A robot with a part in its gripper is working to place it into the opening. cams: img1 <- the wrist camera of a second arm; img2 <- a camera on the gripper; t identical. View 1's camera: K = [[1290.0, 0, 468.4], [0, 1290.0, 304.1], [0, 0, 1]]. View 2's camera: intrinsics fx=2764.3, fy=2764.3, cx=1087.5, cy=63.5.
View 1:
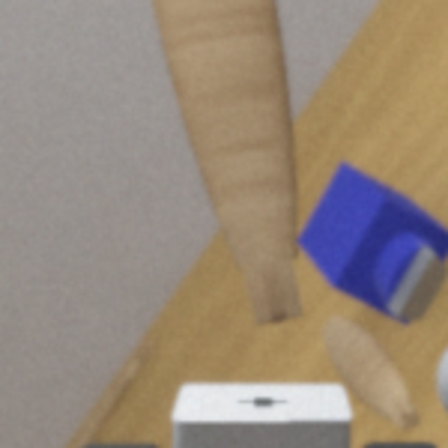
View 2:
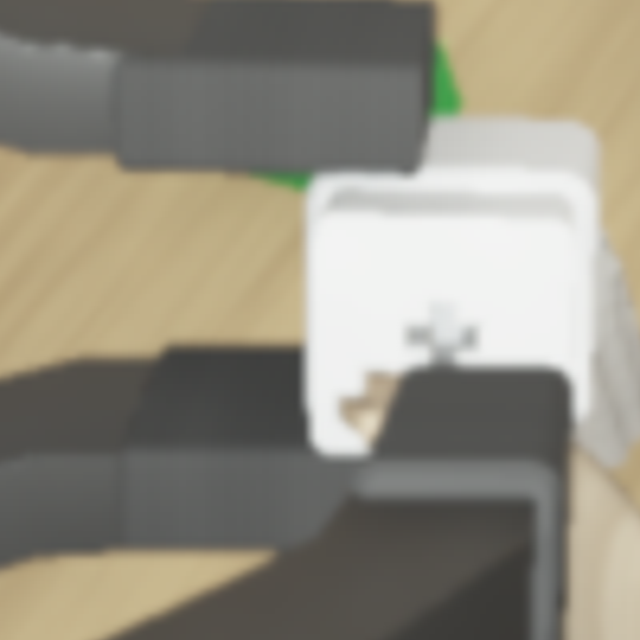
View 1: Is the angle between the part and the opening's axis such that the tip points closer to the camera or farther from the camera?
closer

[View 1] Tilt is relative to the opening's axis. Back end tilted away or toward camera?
away

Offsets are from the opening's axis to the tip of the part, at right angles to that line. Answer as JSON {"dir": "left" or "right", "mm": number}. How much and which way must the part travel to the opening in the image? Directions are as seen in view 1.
{"dir": "left", "mm": 2}

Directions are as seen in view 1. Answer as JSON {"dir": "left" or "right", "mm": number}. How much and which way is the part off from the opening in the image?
{"dir": "right", "mm": 2}

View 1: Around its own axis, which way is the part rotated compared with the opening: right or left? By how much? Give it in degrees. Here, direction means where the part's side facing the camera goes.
left, 0.4 degrees

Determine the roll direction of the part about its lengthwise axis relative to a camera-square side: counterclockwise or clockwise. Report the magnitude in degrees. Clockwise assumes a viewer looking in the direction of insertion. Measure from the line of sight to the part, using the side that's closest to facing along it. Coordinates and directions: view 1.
Unclear from this view: probably between 17.0 degrees clockwise and 12.0 degrees counterclockwise. I'd look again from closer, or from another side.

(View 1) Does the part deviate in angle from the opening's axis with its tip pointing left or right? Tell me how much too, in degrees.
right, 11.9 degrees

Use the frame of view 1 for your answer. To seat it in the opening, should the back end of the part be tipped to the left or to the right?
right

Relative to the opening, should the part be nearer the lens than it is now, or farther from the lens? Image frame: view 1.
Farther

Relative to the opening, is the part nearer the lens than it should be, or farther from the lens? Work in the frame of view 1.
Nearer
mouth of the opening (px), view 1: (263, 401)
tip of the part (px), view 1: (279, 319)
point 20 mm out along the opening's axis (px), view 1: (265, 229)
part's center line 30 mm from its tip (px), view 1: (227, 66)
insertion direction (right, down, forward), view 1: [-0.03, 0.99, 0.13]
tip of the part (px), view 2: (373, 404)
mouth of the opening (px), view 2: (442, 336)
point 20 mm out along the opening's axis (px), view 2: (420, 432)
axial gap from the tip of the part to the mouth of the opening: 10 mm
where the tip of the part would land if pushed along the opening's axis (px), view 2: (387, 355)
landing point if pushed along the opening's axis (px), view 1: (278, 409)

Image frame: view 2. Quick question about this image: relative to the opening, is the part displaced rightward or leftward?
It's displaced leftward.
